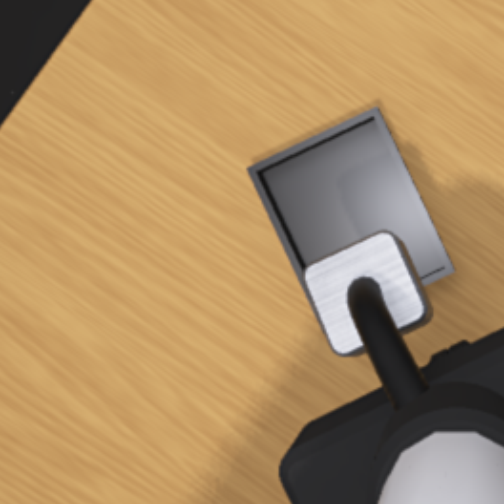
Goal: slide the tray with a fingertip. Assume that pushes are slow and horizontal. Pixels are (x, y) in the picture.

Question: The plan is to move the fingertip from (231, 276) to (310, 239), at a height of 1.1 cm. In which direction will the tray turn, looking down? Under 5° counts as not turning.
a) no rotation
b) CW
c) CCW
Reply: a
